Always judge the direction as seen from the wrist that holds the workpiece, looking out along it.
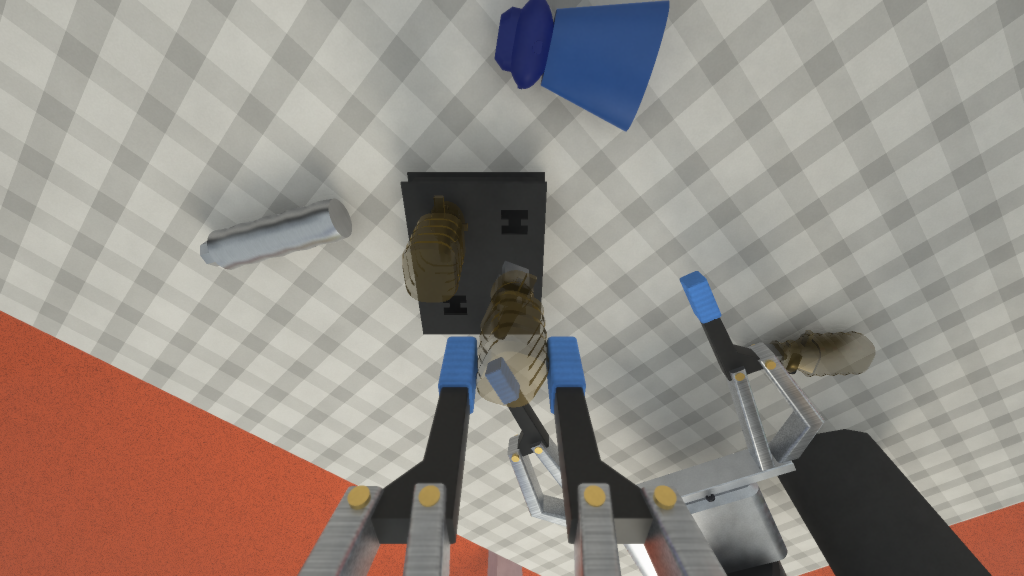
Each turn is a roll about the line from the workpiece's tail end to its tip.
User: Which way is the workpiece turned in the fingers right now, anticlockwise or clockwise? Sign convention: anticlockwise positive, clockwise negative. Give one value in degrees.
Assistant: -23
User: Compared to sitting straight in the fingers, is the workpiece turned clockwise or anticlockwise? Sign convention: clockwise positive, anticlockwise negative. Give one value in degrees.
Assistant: 23
